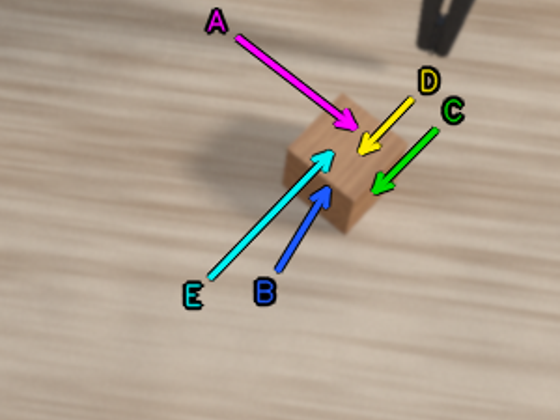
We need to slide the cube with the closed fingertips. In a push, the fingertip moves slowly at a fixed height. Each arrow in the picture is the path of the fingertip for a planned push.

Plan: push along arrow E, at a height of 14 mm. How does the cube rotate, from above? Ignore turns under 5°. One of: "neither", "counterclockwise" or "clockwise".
clockwise
